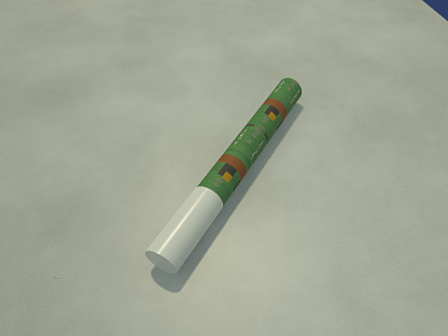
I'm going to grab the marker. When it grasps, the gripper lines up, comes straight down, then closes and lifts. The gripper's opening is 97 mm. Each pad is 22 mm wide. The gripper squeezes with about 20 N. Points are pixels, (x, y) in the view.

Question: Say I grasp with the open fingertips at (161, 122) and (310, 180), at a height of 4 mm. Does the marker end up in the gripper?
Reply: Yes
